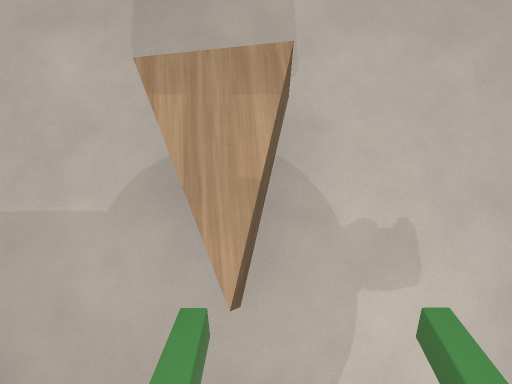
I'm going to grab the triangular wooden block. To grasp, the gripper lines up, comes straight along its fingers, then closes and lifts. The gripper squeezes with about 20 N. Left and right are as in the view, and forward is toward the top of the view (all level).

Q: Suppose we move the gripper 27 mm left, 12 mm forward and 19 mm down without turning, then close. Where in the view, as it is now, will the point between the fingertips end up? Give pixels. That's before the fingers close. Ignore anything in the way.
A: (225, 280)

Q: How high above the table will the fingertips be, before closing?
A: 22 mm

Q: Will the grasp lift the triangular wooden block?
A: Yes.
